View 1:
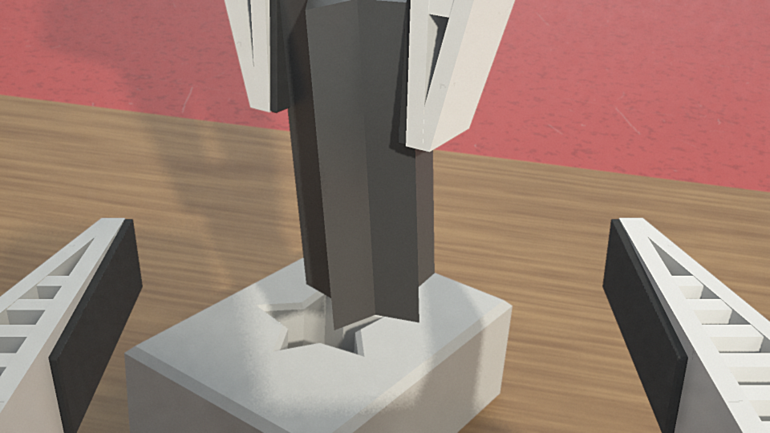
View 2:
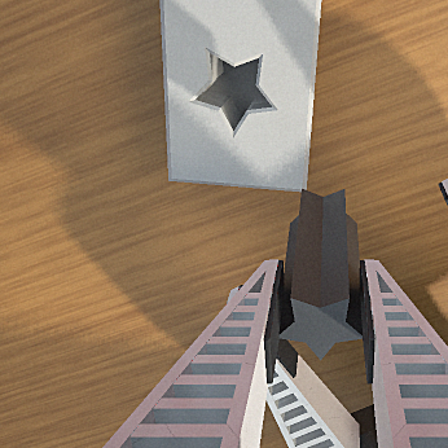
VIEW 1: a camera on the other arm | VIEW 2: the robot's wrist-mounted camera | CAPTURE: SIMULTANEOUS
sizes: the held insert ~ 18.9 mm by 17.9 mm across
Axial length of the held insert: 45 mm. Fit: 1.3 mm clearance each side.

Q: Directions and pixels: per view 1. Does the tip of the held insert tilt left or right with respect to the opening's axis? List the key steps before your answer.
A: Tip at (372, 291)
30 mm back along its center line: (361, 100)
If it were straight, that would be at (385, 90)
The difference has a component of 24.5 px left
At about 7.85 px/mm, that's 24.5 / 7.85 = 3.1 mm
Its rear end leans asin(3.1 / 30) = 6° that way, so its tip points right
So: Right

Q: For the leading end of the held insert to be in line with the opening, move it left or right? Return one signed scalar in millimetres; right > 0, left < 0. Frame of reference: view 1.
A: -7.9

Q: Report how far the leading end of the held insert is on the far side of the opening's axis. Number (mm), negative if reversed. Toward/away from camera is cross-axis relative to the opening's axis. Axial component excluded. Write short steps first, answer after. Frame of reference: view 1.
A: View 1: tip at (372, 291), opening at (322, 320)
View 2: tip at (323, 214), opening at (233, 91)
Let g be the gap along the axis, d the offset away from view 1's camera, and s the offset to the right in view 1
s ≈ 7.9 mm
In view 1 it looks 4.4 mm out along the axis: 0.85 g + 0.53 d - 0.01 s = 4.4
In view 2 it looks 38.9 mm across the axis (right is positive): -0.97 d + 0.23 s = 38.9
Solving: g = 29.1 mm, d = -38.2 mm
So: -38.2

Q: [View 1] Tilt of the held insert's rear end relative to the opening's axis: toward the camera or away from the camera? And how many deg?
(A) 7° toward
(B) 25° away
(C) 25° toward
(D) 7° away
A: A

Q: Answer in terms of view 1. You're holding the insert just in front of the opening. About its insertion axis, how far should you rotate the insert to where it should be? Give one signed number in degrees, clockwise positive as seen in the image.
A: +5°

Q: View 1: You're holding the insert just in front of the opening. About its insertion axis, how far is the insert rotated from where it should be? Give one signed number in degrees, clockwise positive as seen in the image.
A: -5°

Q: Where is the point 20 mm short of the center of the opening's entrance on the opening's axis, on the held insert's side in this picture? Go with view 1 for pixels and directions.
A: (326, 228)

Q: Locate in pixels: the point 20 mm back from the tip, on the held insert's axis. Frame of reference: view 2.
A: (322, 256)

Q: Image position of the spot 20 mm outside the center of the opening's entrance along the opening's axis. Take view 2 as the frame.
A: (222, 103)

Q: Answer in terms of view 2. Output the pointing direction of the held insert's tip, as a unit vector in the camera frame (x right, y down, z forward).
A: [0.01, -0.59, 0.81]

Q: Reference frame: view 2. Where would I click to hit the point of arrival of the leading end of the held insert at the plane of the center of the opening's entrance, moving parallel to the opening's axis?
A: (322, 180)

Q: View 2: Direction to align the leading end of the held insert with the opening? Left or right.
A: Left

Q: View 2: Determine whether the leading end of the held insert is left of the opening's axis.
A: No
